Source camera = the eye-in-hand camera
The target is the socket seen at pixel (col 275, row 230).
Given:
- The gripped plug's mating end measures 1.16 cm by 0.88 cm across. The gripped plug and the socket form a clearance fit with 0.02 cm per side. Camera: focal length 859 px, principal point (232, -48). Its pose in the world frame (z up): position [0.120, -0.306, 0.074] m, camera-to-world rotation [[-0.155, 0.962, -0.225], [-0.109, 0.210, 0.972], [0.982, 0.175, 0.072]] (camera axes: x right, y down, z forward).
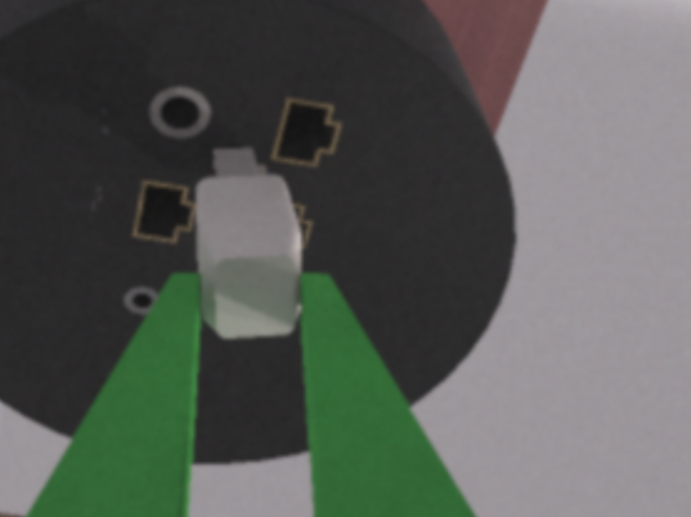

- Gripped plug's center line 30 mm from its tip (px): (250, 270)
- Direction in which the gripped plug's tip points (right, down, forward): [-0.08, -0.17, 0.98]
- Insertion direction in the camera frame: [0.01, -0.41, 0.91]
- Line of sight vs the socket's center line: 42.3°
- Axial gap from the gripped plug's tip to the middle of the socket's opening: 4 mm
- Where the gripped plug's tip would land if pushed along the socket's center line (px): (233, 166)
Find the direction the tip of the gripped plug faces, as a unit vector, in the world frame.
[-0.37, 0.93, -0.03]
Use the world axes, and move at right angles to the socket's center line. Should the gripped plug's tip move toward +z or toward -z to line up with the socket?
+z
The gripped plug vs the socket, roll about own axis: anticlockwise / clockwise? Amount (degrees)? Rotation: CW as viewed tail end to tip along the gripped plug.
Anticlockwise, 11.5°
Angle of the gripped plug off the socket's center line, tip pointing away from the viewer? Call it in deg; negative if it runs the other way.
14.6
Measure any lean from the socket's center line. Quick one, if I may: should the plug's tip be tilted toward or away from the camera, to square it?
Toward
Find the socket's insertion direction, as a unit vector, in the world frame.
[-0.60, 0.80, 0.00]
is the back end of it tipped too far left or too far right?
right
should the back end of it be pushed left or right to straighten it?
left
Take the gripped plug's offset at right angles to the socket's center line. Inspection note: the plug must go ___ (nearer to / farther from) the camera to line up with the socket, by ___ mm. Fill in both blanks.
Farther from, 15 mm
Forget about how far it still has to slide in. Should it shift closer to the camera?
No
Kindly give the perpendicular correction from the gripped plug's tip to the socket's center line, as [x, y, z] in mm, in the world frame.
[10.1, 7.7, 10.3]
